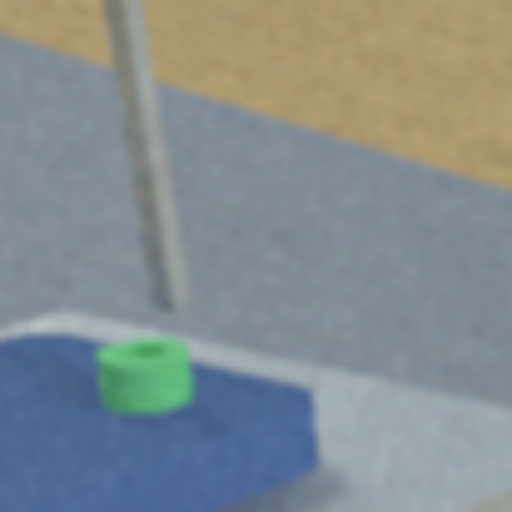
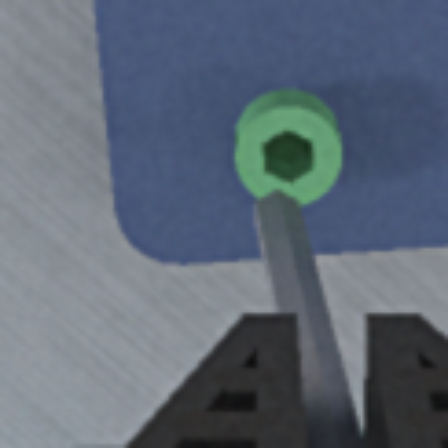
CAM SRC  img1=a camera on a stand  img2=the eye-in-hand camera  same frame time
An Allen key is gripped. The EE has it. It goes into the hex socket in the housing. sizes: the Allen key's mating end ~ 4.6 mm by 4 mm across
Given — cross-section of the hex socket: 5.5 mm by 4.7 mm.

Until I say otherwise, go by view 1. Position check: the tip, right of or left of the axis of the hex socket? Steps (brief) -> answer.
Tip at (172, 306), hex socket at (142, 351)
Gap along the axis ≈ 4.5 mm
Pushed straight in, it lands at (175, 344)
Its miss has a component of 33.7 px right
Scale that way ≈ 9.07 px/mm
Offset = 33.7 / 9.07 = 3.7 mm
=> Right
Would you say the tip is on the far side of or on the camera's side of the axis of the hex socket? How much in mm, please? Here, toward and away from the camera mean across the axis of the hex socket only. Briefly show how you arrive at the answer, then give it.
View 1: tip at (172, 306), hex socket at (142, 351)
View 2: tip at (276, 211), hex socket at (288, 157)
Let g be the gap along the axis, d the offset away from view 1's camera, and s the offset to the right in view 1
s ≈ 3.7 mm
In view 1 it looks 4.6 mm out along the axis: 0.96 g + 0.28 d = 4.6
In view 2 it looks -1.4 mm across the axis (right is positive): 0.77 d - 0.64 s = -1.4
Solving: g = 4.4 mm, d = 1.3 mm
=> 1.3 mm to the far side
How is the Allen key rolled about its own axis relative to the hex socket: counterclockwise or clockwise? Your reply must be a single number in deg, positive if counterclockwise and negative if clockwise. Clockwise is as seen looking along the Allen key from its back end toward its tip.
-4
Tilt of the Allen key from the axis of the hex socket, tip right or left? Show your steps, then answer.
Tip at (172, 306)
30 mm back along its center line: (128, 42)
If it were straight, that would be at (146, 41)
The difference has a component of 17.8 px left
At about 9.2 px/mm, that's 17.8 / 9.2 = 1.9 mm
Its back end leans asin(1.9 / 30) = 4° that way, so its tip points right
=> Right
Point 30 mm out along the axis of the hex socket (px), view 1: (116, 87)
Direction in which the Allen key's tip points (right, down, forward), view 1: [0.15, 0.97, 0.21]
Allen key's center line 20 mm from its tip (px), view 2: (295, 290)
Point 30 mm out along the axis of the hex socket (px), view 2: (295, 283)
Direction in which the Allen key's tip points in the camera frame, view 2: [-0.06, -0.23, 0.97]
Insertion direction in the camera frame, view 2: [0.00, -0.27, 0.96]
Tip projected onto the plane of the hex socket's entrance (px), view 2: (276, 194)
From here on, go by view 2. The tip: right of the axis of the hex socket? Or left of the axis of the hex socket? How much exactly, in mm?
1.3 mm left
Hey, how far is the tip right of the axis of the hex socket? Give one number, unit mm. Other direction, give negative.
-1.3
